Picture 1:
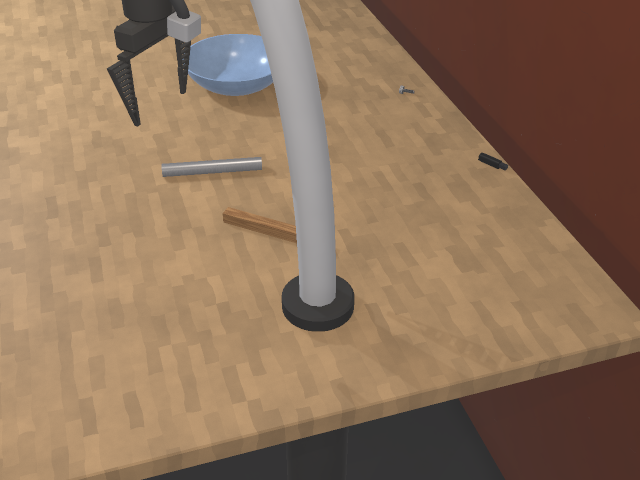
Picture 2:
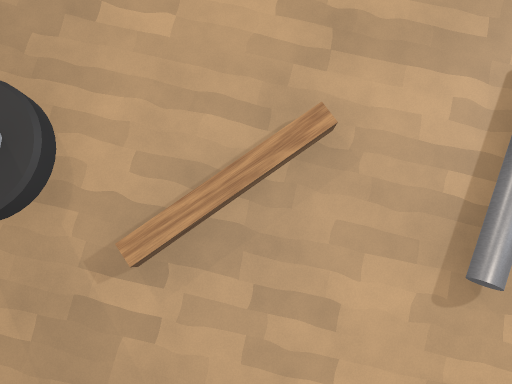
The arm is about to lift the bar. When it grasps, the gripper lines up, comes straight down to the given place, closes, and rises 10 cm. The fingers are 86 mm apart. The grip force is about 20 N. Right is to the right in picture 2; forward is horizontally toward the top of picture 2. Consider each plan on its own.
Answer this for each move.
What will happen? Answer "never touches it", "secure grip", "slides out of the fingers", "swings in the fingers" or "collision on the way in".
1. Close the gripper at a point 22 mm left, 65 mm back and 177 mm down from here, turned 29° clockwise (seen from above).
slides out of the fingers
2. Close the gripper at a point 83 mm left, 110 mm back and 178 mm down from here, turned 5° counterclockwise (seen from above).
secure grip
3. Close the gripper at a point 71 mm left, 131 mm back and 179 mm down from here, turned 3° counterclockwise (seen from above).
secure grip
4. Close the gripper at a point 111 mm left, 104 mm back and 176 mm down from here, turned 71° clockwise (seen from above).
collision on the way in
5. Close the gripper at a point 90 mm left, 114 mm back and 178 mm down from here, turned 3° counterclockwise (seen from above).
secure grip
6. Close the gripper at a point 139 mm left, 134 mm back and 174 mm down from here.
secure grip
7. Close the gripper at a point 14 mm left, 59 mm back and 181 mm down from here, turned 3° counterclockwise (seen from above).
never touches it
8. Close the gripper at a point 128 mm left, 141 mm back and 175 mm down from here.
secure grip
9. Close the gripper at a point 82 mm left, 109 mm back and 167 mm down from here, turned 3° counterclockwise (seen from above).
never touches it
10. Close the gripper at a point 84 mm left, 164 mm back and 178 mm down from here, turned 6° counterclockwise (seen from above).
collision on the way in
